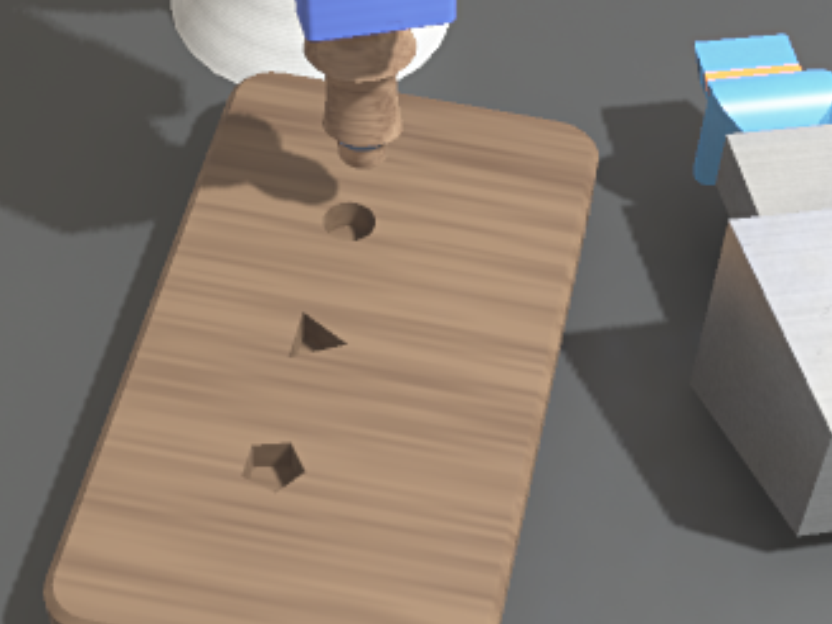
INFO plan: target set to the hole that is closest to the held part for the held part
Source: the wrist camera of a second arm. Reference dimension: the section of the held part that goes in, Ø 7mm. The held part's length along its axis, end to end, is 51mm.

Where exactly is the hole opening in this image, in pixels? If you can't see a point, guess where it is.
(349, 221)
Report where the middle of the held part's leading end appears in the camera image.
(363, 153)
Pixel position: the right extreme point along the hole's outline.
(375, 222)
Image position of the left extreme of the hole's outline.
(322, 221)
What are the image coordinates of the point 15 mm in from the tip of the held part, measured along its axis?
(360, 64)
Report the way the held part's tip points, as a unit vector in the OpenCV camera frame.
[-0.02, 0.62, 0.78]
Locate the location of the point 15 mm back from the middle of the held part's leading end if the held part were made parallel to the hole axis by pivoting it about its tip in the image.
(364, 71)
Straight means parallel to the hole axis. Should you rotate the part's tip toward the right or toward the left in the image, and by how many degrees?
Toward the left, 2°
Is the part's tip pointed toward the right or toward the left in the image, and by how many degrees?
Toward the right, 2°
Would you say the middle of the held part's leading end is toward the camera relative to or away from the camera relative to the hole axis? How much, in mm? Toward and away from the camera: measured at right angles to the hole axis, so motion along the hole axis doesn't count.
away, 3.2 mm
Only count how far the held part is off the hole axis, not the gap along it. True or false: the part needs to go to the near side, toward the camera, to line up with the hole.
True
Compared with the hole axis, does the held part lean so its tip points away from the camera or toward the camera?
toward
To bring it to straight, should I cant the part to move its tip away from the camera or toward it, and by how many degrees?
Tip away from the camera, 5°
